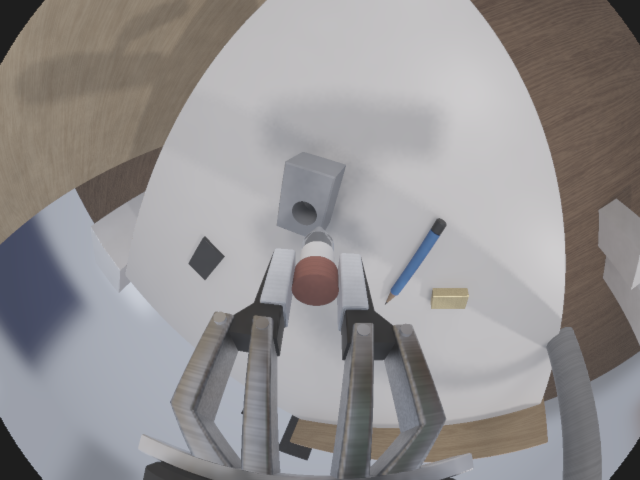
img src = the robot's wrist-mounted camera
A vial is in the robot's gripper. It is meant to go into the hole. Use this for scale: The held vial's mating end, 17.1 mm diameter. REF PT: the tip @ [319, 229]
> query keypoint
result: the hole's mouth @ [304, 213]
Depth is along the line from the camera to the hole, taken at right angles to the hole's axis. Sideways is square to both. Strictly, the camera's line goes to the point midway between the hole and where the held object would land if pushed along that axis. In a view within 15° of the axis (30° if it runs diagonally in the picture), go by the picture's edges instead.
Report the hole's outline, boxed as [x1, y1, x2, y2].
[291, 201, 316, 225]

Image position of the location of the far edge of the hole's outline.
[298, 222]

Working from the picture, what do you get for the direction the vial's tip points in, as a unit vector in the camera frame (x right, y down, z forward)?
[0.01, -0.58, 0.82]

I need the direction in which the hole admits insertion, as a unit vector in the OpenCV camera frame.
[0.29, -0.54, 0.79]

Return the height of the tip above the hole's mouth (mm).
18.4

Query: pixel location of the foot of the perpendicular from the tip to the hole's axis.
[293, 226]

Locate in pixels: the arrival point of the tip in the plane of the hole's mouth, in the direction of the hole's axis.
[327, 215]

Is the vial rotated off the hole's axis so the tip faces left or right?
Left

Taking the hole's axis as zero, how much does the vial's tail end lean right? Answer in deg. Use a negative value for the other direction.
14

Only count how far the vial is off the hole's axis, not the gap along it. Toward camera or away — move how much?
10.0 mm away from the camera.

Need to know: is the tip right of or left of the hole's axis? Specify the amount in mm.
13.9 mm right

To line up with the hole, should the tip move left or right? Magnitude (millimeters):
13.9 mm left
